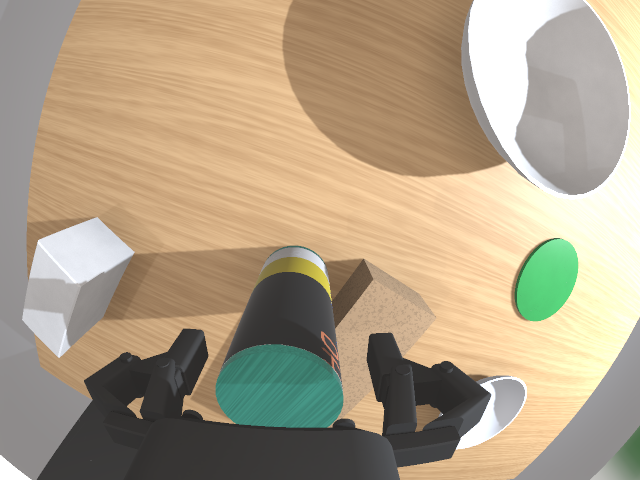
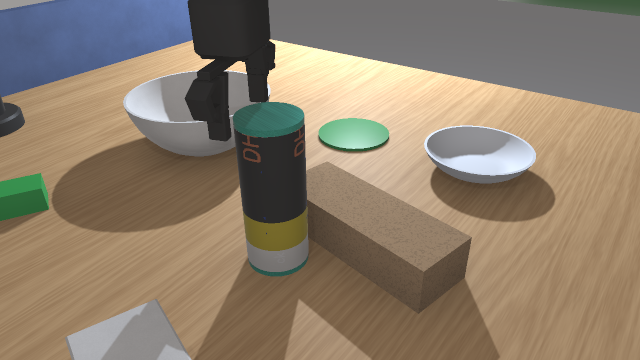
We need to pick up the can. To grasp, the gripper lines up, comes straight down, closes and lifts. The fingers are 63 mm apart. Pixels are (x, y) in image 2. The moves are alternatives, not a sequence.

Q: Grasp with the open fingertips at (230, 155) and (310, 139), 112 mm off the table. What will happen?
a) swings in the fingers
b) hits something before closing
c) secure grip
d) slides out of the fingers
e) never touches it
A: c

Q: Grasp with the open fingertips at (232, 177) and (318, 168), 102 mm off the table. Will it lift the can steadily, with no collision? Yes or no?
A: No

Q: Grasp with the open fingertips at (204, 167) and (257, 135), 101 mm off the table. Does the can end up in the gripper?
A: No.

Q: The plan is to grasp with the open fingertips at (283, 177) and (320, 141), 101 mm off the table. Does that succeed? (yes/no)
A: no

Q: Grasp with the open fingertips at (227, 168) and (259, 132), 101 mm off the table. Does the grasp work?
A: No.

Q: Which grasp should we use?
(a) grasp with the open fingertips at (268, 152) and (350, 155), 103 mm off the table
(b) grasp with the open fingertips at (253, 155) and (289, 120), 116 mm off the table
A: (b)

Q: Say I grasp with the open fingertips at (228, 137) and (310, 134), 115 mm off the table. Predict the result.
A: It's held firmly, and lifts cleanly.

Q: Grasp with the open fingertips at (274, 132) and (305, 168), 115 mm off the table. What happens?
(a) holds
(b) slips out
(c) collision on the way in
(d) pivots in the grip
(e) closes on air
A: c

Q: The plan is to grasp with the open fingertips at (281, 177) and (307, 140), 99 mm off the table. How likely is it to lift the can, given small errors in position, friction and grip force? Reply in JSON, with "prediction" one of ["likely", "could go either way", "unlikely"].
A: {"prediction": "could go either way"}
